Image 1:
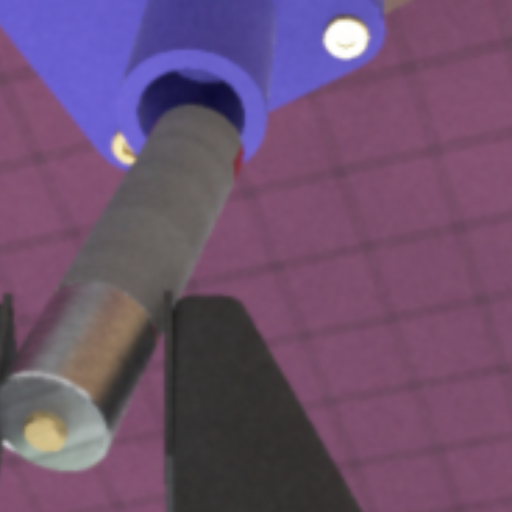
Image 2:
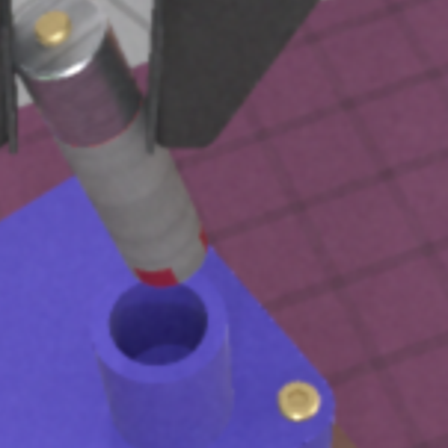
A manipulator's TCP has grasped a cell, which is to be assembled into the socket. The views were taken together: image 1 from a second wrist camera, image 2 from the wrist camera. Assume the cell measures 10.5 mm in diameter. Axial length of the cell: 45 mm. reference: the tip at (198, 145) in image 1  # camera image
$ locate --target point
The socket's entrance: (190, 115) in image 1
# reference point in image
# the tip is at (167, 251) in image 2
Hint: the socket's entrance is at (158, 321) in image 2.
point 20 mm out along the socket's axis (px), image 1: (170, 213)
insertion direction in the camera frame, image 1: [0.09, -0.47, 0.88]
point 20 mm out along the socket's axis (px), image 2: (145, 243)
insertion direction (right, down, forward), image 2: [0.12, 0.44, 0.89]
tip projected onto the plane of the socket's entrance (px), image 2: (173, 297)
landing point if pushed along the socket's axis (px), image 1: (208, 91)

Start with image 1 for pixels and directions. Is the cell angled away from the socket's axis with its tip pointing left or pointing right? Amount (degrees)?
10 deg right

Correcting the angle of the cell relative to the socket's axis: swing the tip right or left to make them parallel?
left

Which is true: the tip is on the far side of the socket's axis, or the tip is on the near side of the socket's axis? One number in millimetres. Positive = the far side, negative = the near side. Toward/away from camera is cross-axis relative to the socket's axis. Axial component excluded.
-3.8

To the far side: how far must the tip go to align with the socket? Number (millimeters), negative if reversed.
+3.8

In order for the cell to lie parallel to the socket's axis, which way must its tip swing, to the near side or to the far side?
far side

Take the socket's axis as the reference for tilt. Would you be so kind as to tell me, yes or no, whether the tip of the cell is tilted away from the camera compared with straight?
No
